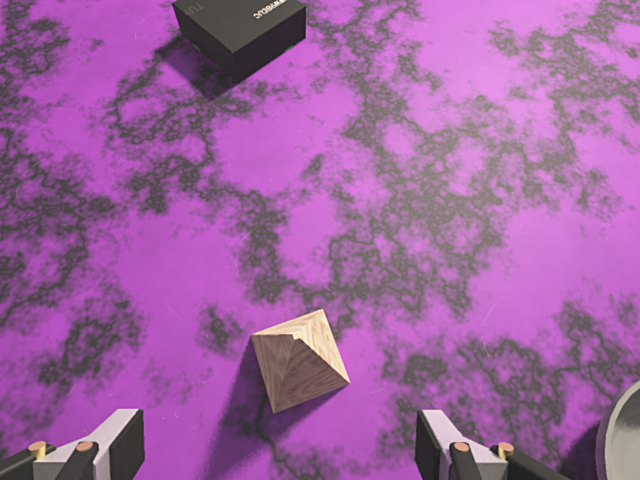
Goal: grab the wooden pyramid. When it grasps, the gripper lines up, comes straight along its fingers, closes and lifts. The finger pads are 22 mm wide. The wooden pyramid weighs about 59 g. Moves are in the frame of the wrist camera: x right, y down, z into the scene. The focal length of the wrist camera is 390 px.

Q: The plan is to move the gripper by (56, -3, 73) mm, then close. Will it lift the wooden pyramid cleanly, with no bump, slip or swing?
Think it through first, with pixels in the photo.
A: Open fingertips: (295, 366) and (478, 367)
Their height above the table: 45 mm
Way in: a finger hits the wooden pyramid at (287, 363).
Answer: No
